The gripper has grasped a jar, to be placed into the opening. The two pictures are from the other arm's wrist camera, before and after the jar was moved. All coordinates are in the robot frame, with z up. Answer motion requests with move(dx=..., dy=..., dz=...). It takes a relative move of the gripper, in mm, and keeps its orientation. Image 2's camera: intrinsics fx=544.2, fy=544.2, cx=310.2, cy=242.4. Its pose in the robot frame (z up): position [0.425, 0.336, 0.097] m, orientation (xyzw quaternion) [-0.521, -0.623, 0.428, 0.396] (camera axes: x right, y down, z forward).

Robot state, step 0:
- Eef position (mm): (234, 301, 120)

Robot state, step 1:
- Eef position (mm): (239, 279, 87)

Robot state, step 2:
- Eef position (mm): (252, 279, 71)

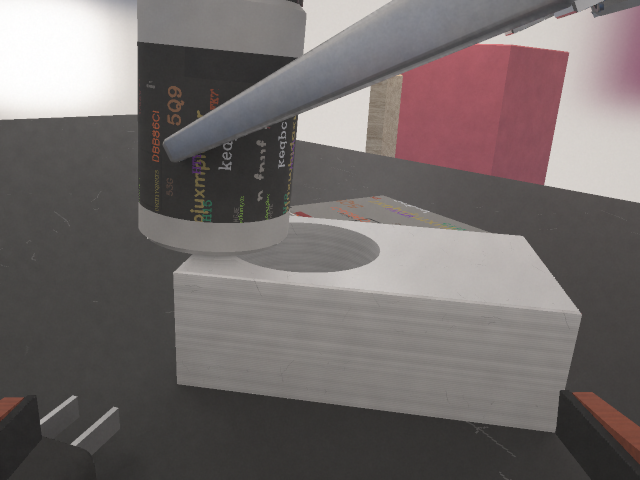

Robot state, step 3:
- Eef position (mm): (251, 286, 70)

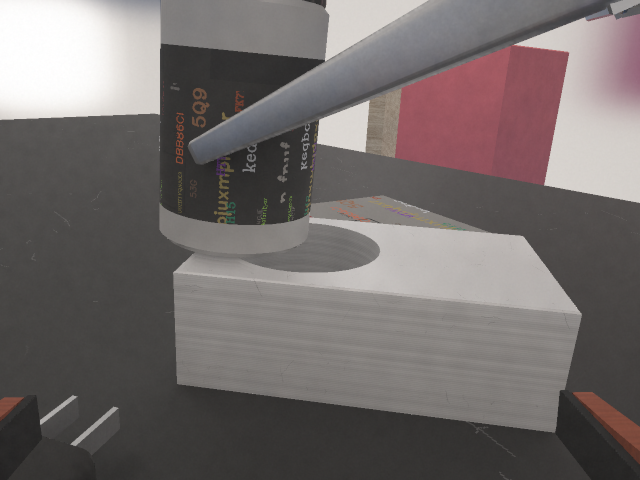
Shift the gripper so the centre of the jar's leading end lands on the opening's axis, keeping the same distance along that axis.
move(dx=1, dy=24, dz=0)

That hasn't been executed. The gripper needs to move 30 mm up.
move(dx=0, dy=0, dz=30)
